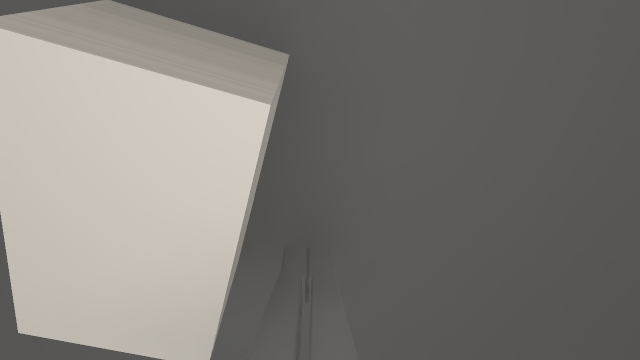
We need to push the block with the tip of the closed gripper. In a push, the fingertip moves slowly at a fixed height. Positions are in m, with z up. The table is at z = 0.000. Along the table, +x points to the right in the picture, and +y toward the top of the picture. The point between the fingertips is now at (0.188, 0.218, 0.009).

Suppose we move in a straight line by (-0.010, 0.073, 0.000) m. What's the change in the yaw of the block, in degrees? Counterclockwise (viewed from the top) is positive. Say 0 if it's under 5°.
16
